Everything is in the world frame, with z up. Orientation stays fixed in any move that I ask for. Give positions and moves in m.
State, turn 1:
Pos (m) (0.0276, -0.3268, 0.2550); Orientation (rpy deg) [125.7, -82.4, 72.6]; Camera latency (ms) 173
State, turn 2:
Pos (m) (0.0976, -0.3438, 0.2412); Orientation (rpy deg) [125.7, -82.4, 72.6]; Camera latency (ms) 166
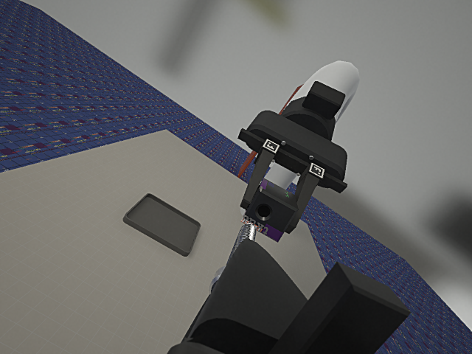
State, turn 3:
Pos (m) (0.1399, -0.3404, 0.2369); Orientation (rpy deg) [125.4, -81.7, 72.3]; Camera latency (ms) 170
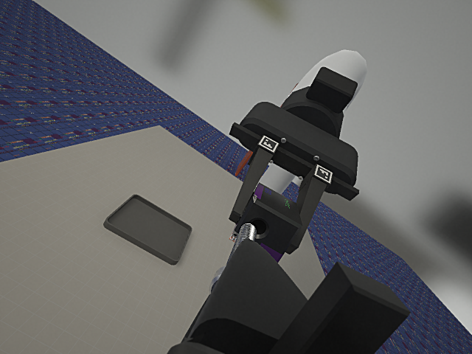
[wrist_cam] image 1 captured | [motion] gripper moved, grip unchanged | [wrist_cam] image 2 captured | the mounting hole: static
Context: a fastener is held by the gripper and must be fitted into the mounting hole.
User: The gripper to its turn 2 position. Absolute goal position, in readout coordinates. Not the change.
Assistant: (0.0976, -0.3438, 0.2412)
